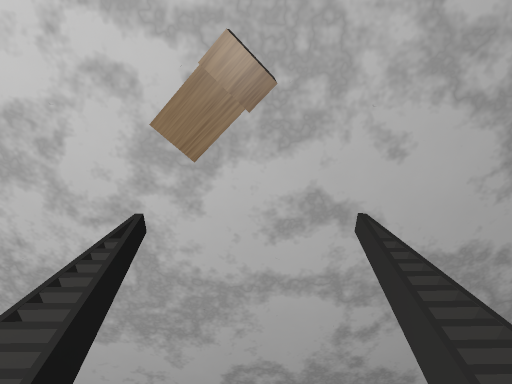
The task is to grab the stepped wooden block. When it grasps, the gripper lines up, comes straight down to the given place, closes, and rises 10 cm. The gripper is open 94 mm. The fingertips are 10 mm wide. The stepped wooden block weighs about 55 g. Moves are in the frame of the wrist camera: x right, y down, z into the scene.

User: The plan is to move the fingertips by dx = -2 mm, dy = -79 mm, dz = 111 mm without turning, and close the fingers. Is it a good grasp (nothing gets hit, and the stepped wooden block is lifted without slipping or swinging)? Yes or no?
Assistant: No
